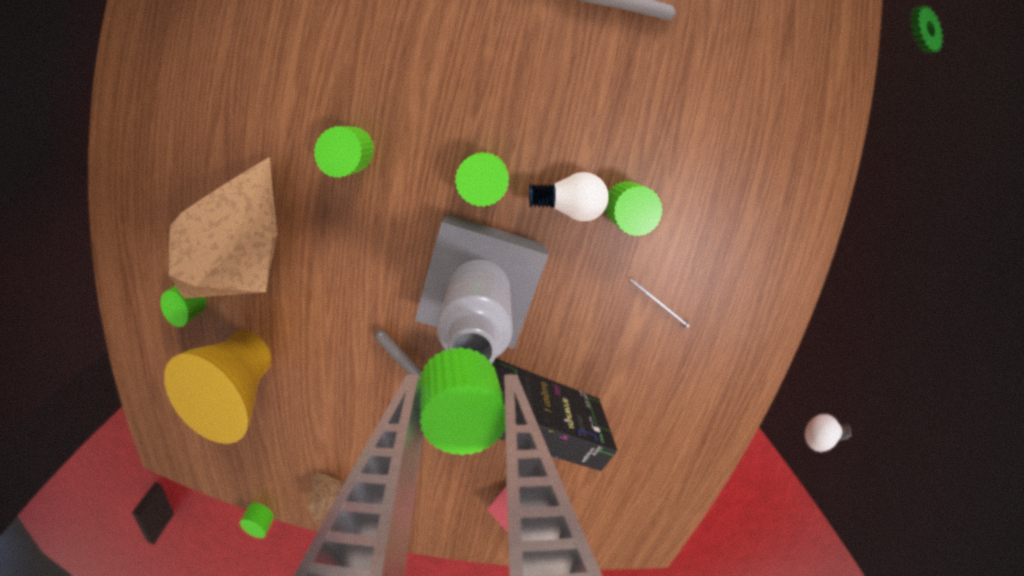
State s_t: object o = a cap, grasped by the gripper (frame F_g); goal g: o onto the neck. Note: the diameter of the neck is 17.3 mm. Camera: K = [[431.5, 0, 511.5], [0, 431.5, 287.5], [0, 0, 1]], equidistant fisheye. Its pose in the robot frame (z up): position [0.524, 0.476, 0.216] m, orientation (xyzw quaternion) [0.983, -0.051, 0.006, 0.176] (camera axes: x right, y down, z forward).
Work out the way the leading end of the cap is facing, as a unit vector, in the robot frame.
[-0.16, 0.02, -0.99]
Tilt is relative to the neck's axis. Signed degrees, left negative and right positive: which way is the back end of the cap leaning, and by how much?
+9°
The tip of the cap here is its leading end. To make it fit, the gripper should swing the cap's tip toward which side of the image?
Right
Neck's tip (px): (472, 351)
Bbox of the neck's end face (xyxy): [447, 329, 496, 371]
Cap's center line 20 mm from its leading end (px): (464, 419)
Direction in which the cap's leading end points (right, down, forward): [-0.19, -0.34, 0.92]
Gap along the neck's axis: 19.2 mm
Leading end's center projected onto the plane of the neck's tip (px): (462, 352)
